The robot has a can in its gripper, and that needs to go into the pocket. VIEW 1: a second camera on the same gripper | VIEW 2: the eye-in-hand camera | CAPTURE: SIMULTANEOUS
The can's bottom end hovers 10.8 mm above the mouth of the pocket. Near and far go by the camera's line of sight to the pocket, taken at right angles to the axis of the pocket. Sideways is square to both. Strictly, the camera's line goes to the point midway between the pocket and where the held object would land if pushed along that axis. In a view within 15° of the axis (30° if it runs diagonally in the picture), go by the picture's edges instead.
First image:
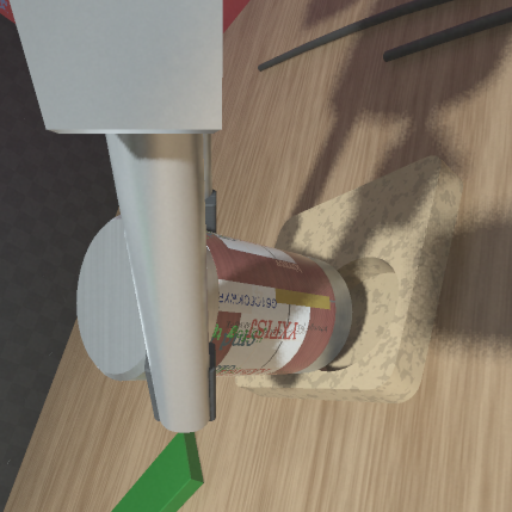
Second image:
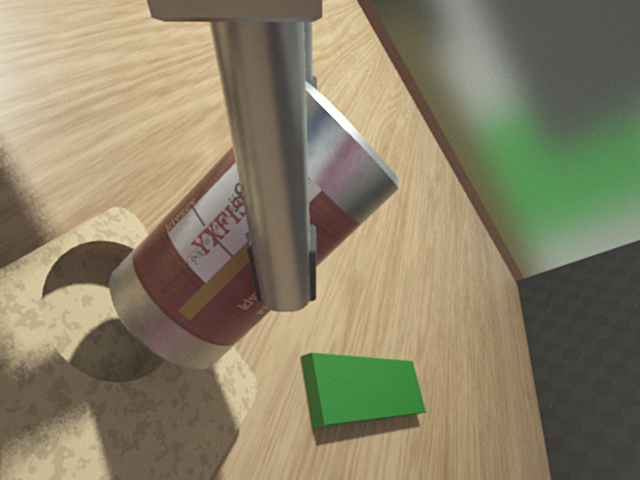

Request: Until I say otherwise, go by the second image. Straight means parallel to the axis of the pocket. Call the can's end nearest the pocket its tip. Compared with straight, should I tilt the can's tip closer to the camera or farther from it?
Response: Farther from the camera.

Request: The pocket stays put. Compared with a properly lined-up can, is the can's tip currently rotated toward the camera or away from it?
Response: The tip is rotated 19° toward the camera.

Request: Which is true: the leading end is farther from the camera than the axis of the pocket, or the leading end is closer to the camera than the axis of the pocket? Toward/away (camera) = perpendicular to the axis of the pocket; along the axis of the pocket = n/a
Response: farther

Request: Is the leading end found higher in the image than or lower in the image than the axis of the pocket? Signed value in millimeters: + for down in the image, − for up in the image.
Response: 10.5

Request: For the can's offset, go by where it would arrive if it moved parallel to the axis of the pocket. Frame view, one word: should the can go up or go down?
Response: up

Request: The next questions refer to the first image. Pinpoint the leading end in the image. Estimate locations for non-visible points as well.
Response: (303, 316)

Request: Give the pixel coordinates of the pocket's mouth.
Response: (344, 313)

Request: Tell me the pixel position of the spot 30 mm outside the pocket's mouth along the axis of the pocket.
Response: (292, 280)

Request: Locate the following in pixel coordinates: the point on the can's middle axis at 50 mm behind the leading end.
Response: (218, 307)

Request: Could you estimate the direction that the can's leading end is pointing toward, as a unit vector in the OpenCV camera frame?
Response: [0.71, 0.00, 0.70]

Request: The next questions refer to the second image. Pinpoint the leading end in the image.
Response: (165, 317)

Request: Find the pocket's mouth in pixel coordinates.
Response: (117, 308)

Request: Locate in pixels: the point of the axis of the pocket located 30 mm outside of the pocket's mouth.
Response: (172, 279)

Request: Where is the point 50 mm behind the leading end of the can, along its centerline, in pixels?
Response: (262, 220)

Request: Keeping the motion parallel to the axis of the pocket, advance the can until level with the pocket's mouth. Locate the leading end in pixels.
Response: (146, 326)

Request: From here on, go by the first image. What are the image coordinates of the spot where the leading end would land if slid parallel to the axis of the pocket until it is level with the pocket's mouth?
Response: (321, 326)

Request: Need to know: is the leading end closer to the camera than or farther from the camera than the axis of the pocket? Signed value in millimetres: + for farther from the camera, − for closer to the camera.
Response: 8.5

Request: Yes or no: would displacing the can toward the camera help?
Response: Yes
